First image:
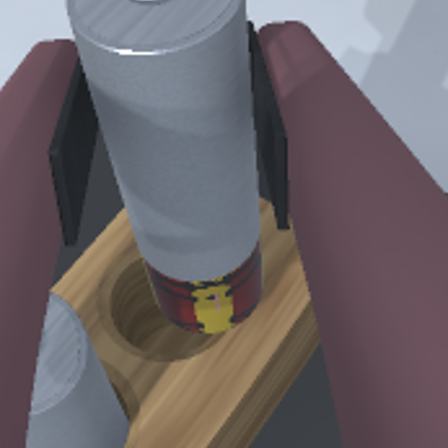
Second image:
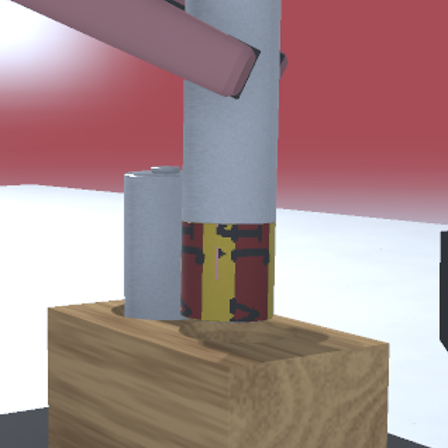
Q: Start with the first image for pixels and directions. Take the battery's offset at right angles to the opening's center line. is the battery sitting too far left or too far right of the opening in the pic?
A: too far right
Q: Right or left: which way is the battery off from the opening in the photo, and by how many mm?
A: Right, 7.2 mm
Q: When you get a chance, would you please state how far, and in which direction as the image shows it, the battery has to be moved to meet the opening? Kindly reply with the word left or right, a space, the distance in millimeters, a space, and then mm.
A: left 7.2 mm
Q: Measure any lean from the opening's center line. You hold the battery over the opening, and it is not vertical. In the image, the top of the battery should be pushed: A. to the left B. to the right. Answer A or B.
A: B
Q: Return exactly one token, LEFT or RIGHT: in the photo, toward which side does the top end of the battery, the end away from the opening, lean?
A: LEFT
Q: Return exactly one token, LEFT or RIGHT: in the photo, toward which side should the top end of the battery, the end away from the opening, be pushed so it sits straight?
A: RIGHT
